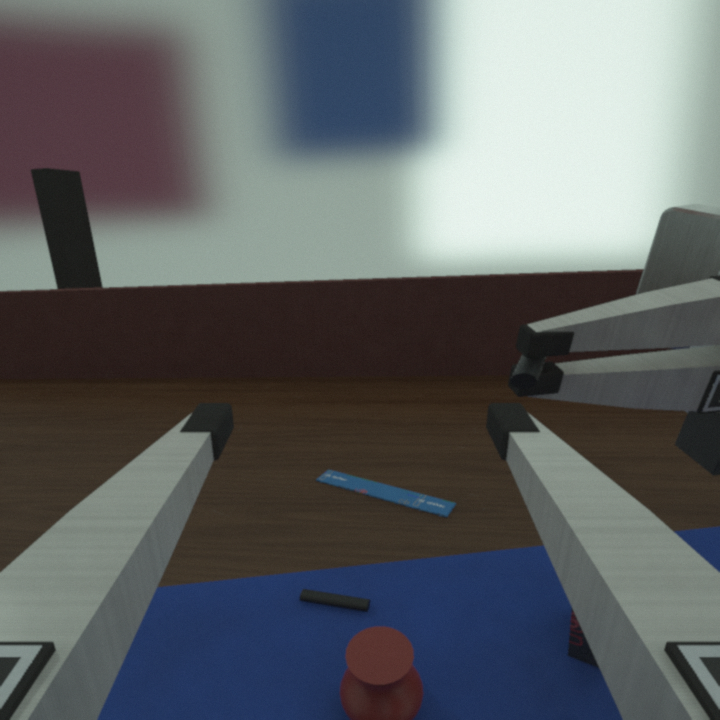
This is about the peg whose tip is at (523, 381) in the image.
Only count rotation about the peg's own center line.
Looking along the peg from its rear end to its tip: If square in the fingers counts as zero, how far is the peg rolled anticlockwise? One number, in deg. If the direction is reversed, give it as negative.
-21.8
